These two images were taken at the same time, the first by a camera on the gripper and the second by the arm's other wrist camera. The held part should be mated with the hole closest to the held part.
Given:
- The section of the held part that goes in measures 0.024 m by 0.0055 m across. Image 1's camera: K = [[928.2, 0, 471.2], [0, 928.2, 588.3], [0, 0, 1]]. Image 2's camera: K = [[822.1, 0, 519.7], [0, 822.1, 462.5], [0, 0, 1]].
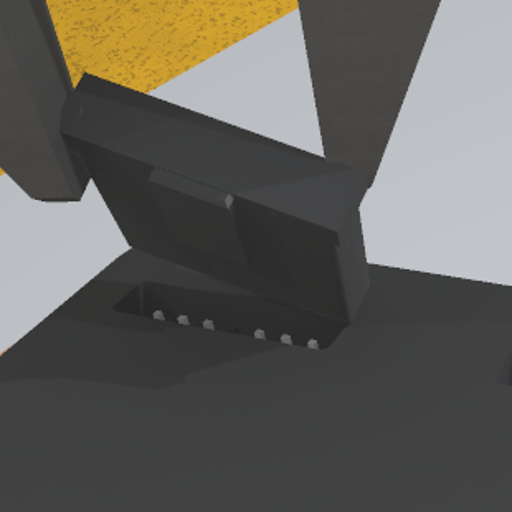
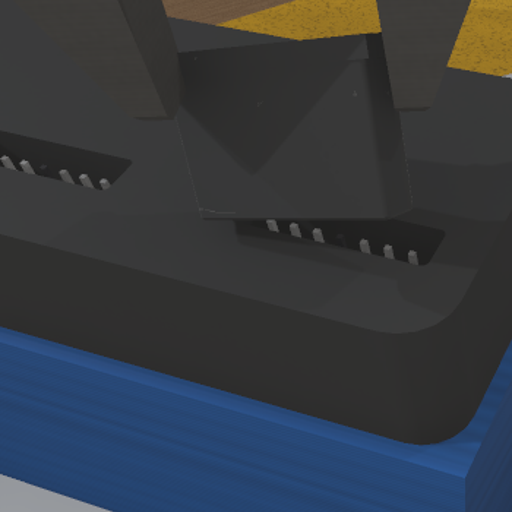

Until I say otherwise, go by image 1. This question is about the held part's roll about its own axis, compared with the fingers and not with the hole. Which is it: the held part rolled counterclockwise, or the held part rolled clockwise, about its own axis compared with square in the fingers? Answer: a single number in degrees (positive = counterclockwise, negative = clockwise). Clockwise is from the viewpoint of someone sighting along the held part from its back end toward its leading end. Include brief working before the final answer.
Across its leading end, its midline runs from [139, 224] to [361, 305]
Square in the fingers, that would run from [127, 265] to [370, 264]
So it's rolled about 23° clockwise
Answer: -23
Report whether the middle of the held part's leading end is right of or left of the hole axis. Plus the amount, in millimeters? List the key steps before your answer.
Leading end at [249, 264], hole at [229, 313]
Gap along the axis ≈ 3.7 mm
Pushed straight in, it lands at [257, 298]
Its miss has a component of 30.3 px right
Scale that way ≈ 10.02 px/mm
Offset = 30.3 / 10.02 = 3.0 mm
Answer: 3.0 mm right
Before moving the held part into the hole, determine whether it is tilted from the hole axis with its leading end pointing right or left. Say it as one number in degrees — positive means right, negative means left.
5
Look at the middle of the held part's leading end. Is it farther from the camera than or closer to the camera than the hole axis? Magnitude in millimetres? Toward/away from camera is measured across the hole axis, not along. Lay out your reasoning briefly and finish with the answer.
Image 1: leading end at [249, 264], hole at [229, 313]
Image 2: leading end at [304, 215], hole at [337, 225]
Let g be the gap along the axis, d the offset away from image 1's camera, and s the offset to the right in image 1
s ≈ 3.0 mm
In image 1 it looks 4.2 mm out along the axis: 0.87 g + 0.5 d - 0.01 s = 4.2
In image 2 it looks 1.7 mm out along the axis: 0.78 g - 0.62 d = 1.7
Solving: g = 3.7 mm, d = 2.0 mm
Answer: 2.0 mm farther
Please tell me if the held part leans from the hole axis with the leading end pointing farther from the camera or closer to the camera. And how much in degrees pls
28° farther
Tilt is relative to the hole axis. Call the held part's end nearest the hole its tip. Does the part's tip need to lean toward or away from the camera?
It needs to lean toward the camera.
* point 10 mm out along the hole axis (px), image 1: [204, 217]
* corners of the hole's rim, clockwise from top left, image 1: [109, 309], [142, 280], [352, 317], [326, 350]
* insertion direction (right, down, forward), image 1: [0.03, 0.67, 0.74]
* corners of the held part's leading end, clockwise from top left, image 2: [199, 221], [233, 210], [415, 209], [388, 220]
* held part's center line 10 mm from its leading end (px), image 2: [284, 114]
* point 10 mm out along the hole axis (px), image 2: [316, 147]
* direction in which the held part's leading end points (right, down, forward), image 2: [0.08, 0.88, 0.46]
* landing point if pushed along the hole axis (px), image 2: [312, 242]
